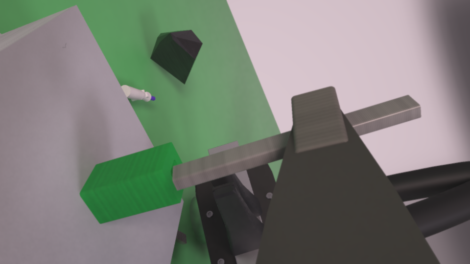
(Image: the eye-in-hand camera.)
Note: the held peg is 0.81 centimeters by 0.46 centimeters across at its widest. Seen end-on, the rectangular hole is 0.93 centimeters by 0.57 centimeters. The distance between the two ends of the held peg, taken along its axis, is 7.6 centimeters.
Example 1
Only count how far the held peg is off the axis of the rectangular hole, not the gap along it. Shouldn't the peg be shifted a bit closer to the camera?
No
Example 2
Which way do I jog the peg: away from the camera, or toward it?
away
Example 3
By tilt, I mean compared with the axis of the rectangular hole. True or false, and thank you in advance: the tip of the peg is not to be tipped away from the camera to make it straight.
False
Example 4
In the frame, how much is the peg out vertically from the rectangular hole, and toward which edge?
2.1 mm, toward the bottom edge
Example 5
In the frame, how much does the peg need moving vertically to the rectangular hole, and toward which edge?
2.1 mm, toward the top edge
